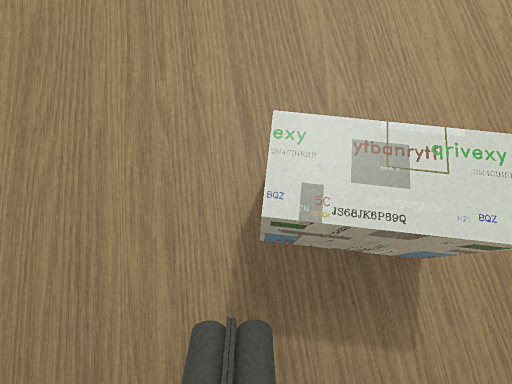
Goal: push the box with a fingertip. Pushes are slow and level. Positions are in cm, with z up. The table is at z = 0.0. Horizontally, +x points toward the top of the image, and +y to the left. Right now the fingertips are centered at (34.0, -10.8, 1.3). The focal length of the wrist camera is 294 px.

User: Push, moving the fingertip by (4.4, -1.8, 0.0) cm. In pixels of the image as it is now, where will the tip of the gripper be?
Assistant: (277, 215)

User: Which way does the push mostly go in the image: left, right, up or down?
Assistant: up

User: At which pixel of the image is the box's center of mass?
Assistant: (361, 199)

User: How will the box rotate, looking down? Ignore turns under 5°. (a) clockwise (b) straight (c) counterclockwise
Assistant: a

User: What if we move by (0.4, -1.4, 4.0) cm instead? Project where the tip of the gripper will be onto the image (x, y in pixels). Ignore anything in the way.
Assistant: (276, 339)
